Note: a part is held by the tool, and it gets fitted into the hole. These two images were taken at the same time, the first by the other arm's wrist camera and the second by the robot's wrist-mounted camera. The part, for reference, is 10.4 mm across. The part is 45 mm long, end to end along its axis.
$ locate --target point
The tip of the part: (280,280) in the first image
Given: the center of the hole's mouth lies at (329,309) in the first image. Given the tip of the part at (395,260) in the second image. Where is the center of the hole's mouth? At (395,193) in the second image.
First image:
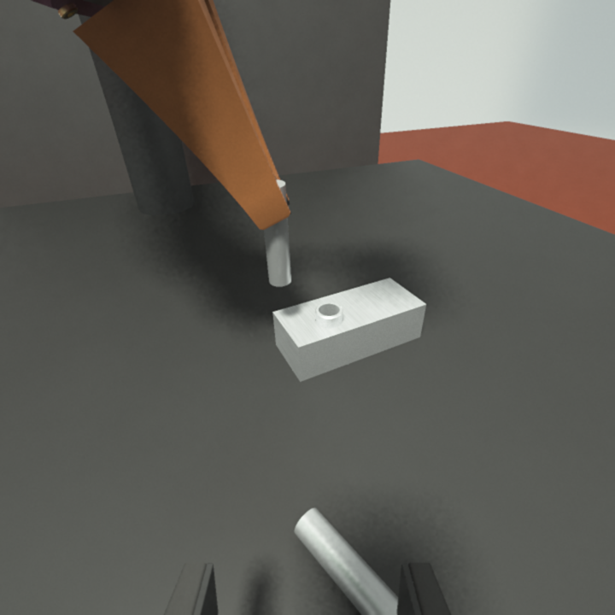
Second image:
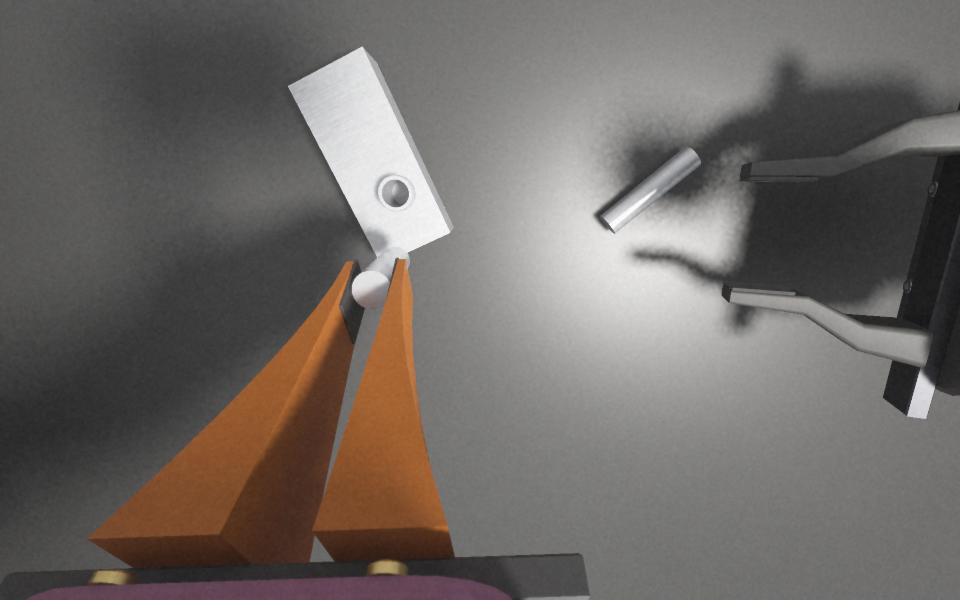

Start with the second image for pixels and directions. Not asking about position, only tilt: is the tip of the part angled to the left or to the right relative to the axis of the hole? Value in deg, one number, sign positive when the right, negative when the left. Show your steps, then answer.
Tip at (395,260)
30 mm back along its center line: (381,278)
If it were straight, that would be at (375,278)
The difference has a component of 6.2 px to the right
At about 3.39 px/mm, that's 6.2 / 3.39 = 1.8 mm
Its rear end leans asin(1.8 / 30) = 3° that way, so its tip points to the left
Final answer: -3
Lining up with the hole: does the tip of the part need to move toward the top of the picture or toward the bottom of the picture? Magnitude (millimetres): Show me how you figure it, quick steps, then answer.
Tip at (395,260), hole at (395,193)
Gap along the axis ≈ 19.6 mm
Pushed straight in, it lands at (404,252)
Its miss has a component of 59.0 px toward the bottom of the picture
Scale that way ≈ 2.55 px/mm
Offset = 59.0 / 2.55 = 23.1 mm
Final answer: Up, 23.1 mm
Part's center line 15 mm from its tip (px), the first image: (277,252)
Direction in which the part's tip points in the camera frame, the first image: [0.02, 0.79, 0.61]
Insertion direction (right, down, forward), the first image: [0.03, 0.82, 0.57]
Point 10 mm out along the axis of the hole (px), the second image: (390,194)
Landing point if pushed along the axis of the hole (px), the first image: (283,314)
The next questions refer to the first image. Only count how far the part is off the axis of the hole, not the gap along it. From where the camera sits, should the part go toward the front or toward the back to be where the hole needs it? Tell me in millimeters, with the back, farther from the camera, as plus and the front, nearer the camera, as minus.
+2.7 mm
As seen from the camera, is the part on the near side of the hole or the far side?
near
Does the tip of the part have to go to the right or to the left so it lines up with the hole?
Right
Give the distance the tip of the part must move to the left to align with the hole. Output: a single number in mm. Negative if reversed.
-23.1
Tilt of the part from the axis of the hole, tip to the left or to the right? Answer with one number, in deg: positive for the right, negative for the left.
0
